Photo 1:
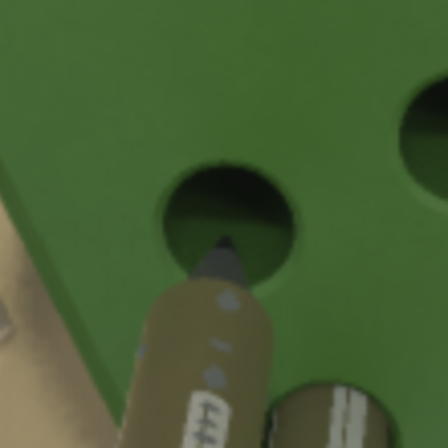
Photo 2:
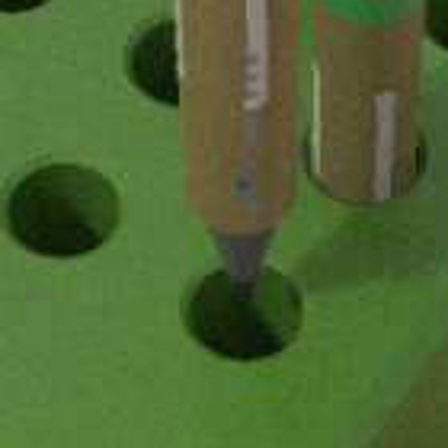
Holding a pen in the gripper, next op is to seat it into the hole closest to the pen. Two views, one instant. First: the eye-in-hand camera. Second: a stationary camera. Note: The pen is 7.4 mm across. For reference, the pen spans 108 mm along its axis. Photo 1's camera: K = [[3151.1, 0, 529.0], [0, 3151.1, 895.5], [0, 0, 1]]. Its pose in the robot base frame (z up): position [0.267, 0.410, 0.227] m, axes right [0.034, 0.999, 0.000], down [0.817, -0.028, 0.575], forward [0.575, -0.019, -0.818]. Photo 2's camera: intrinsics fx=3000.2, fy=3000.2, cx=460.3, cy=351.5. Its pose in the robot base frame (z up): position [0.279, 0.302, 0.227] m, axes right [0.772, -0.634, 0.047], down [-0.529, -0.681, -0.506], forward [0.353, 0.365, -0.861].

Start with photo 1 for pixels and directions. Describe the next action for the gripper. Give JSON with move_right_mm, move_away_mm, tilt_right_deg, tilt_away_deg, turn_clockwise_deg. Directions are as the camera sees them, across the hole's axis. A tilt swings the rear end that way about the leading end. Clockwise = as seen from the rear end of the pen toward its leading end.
{"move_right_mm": 0.0, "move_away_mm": 0.1, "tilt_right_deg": 0, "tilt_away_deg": 0, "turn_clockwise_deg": 0}
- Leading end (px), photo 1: (226, 241)
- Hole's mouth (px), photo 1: (228, 232)
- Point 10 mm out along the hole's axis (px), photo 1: (214, 302)
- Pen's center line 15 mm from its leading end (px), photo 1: (206, 352)
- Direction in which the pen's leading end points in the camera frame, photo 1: [0.00, -0.58, 0.81]
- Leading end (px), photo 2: (243, 294)
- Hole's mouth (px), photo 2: (245, 306)
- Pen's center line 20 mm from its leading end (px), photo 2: (239, 126)
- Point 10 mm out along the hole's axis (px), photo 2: (243, 228)
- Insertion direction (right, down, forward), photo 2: [-0.05, 0.51, 0.86]
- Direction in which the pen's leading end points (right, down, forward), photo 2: [-0.05, 0.51, 0.86]
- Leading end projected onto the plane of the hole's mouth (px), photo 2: (244, 307)
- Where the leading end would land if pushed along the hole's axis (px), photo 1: (228, 230)
